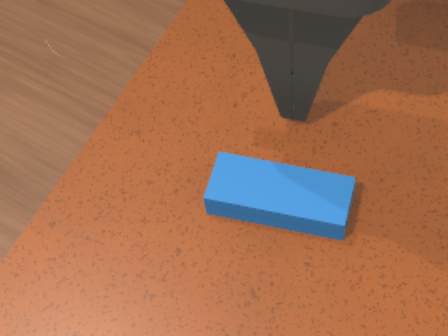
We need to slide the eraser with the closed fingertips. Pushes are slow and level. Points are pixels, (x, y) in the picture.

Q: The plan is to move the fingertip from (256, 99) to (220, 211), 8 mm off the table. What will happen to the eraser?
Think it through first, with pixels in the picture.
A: In the picture, it goes mostly down.
The center of mass is at (280, 195).
The push's line passes left of the center of mass.
Pushing down, left of the center of mass, turns it counterclockwise.
Answer: It slides, and turns counterclockwise by about 40° (seen from above).
